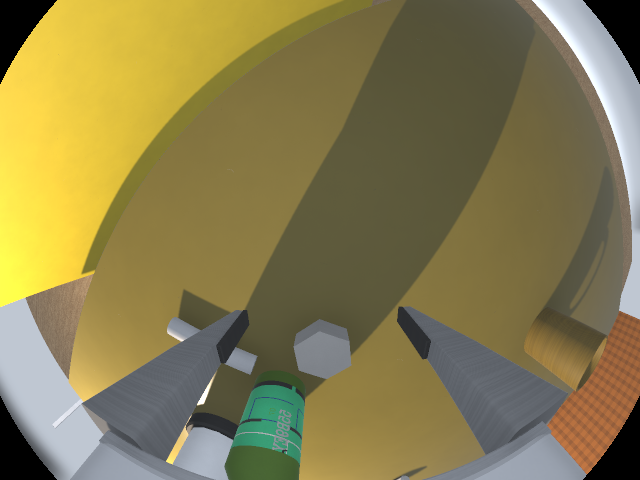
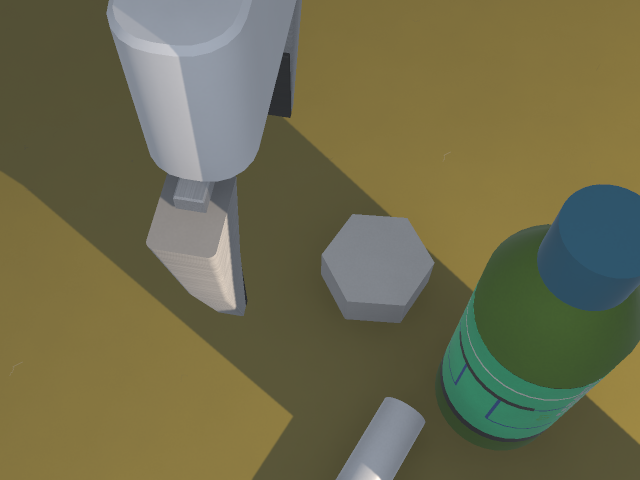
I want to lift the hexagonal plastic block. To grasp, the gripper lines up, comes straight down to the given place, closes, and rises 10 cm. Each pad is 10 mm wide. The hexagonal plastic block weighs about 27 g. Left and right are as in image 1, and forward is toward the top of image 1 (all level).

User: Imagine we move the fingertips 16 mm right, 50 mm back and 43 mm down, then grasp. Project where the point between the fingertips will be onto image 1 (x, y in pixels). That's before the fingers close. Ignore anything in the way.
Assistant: [342, 348]

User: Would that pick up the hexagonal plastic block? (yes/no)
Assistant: yes

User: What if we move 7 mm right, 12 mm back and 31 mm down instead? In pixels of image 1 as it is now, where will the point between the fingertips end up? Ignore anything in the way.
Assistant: [332, 313]

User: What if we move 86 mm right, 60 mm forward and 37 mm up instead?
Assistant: [513, 214]
